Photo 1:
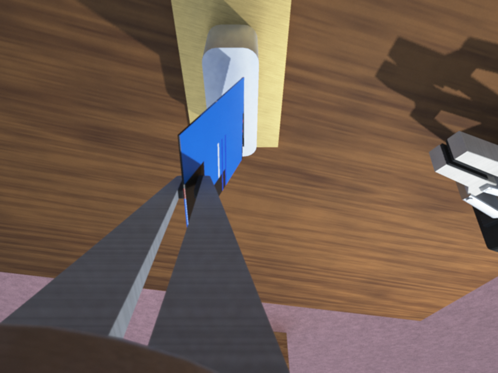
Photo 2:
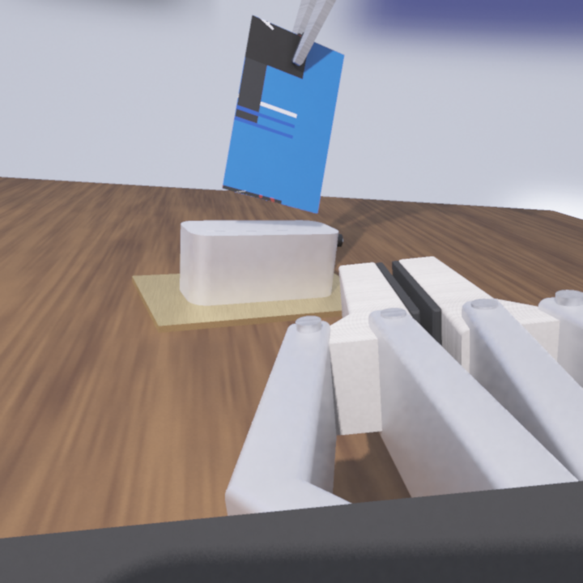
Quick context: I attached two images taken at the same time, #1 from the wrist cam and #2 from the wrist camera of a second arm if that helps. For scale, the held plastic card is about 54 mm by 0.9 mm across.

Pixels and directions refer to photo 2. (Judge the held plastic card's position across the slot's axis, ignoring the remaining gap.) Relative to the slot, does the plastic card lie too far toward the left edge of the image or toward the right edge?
It lies too far toward the right edge.
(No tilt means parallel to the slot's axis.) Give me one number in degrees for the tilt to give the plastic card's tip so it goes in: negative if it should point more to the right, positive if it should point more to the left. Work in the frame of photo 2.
-6°
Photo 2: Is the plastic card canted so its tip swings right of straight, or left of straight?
Left
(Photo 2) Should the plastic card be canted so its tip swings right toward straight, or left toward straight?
Right
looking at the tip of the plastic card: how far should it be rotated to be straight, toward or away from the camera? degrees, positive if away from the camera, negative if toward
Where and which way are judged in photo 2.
+20°
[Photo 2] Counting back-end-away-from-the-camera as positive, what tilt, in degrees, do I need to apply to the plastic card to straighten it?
-20 degrees
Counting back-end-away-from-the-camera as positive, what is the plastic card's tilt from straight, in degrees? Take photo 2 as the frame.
20 degrees
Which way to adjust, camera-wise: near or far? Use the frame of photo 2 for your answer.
Near.
